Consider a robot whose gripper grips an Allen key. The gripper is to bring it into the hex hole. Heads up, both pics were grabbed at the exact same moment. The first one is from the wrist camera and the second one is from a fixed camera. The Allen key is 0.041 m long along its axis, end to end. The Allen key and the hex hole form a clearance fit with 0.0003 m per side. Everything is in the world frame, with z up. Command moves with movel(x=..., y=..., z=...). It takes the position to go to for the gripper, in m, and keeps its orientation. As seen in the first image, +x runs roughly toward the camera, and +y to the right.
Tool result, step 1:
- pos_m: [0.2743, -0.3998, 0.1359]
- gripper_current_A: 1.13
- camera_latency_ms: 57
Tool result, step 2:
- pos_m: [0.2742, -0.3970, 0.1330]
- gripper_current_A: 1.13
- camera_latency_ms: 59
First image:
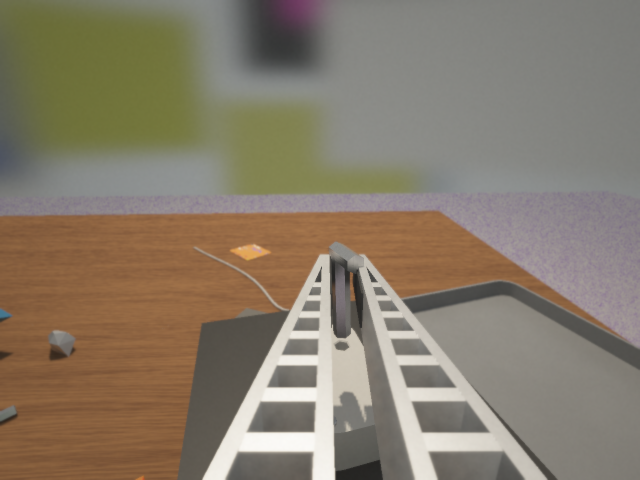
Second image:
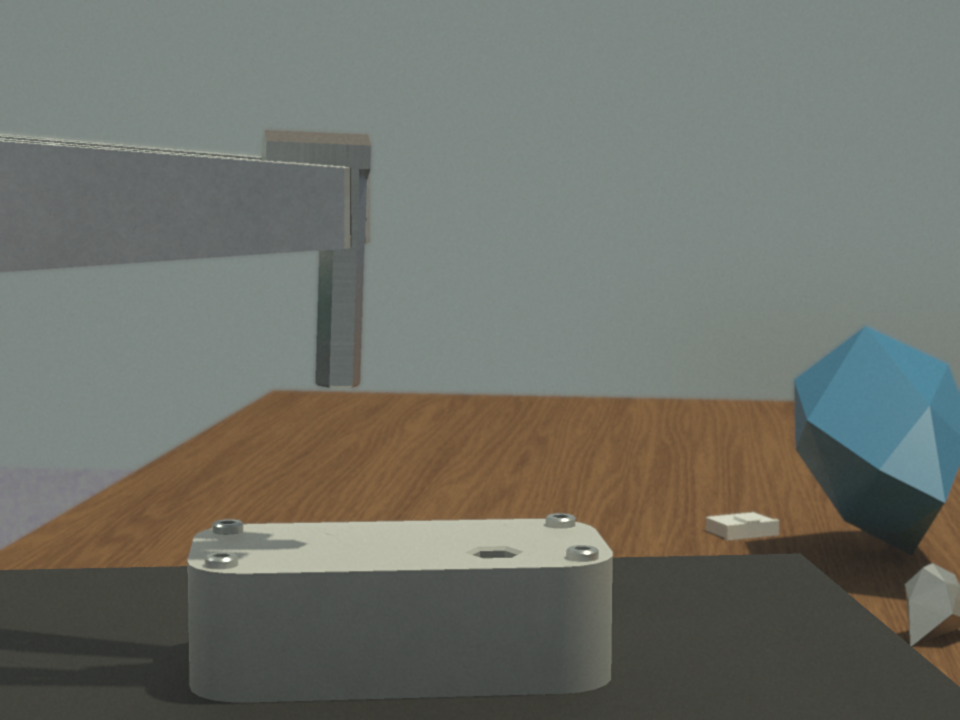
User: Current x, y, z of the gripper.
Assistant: [0.2742, -0.3970, 0.1330]
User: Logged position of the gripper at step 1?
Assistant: [0.2743, -0.3998, 0.1359]
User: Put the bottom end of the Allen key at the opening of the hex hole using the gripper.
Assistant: movel(x=0.2479, y=-0.3957, z=0.1069)
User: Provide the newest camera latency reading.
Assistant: 59 ms
